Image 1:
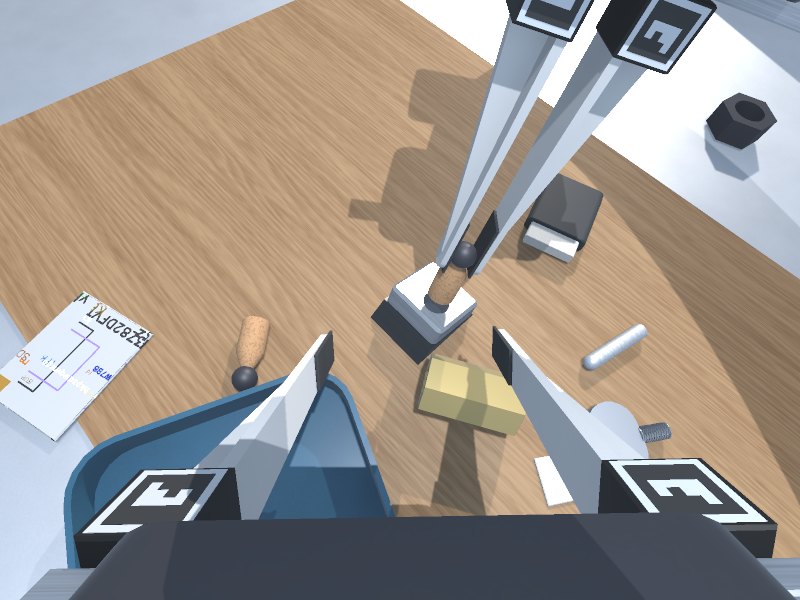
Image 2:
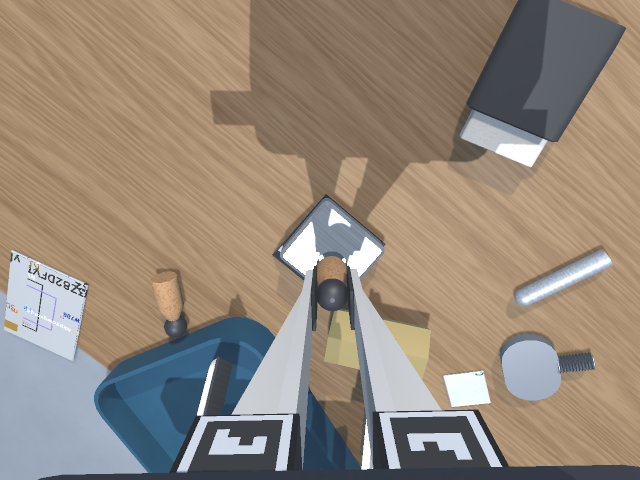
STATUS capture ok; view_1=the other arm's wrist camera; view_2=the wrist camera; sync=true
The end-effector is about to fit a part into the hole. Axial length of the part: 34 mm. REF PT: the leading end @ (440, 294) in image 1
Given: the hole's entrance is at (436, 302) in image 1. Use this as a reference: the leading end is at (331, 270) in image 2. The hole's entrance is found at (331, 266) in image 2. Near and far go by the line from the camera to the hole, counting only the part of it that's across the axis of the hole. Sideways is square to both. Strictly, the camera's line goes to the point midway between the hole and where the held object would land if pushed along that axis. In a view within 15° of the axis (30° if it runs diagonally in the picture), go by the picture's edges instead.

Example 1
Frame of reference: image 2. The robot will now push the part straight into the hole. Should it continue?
Yes. It's lined up and straight, so push it straight in.
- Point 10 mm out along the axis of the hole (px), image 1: (443, 290)
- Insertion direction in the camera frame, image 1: [-0.26, 0.59, 0.77]
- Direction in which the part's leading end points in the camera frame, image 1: [-0.26, 0.58, 0.77]
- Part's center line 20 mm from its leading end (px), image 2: (332, 286)
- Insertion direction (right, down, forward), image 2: [0.02, -0.21, 0.98]
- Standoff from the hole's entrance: 7 mm
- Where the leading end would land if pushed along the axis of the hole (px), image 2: (331, 266)
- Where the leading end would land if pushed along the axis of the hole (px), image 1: (436, 302)
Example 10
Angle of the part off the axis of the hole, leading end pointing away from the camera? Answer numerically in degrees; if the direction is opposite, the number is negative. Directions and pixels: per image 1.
0
